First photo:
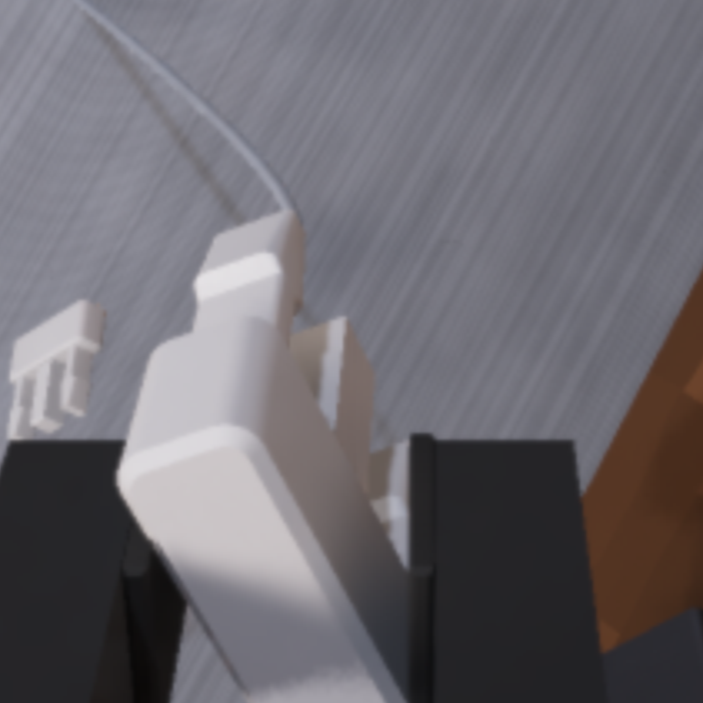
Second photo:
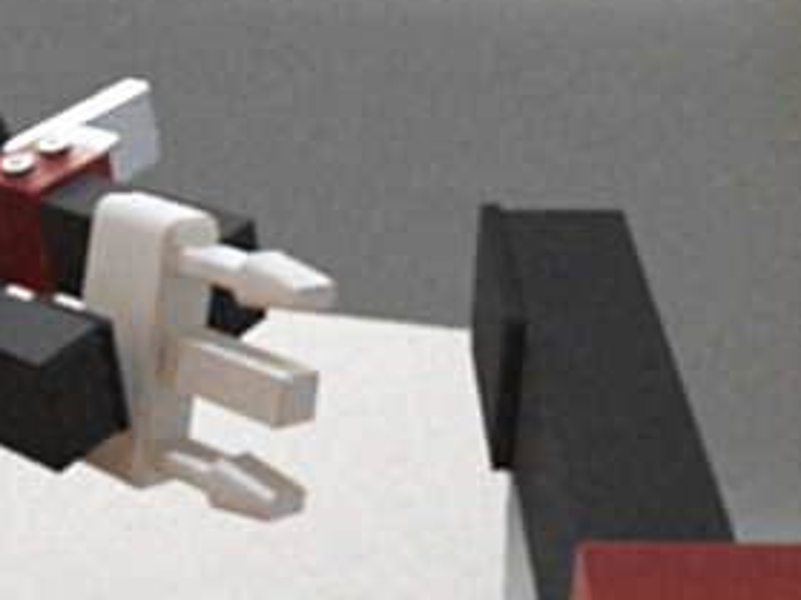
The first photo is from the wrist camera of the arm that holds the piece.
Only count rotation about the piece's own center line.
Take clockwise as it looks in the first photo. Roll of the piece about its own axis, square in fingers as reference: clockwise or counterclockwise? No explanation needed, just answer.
Counterclockwise
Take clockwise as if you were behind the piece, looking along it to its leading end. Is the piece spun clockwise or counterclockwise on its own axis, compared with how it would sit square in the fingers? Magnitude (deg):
Counterclockwise, 22.7 deg
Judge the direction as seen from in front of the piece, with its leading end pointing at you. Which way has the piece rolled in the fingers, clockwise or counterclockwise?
Clockwise
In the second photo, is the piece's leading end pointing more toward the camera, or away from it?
Toward
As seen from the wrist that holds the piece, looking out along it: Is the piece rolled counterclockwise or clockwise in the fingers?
Counterclockwise
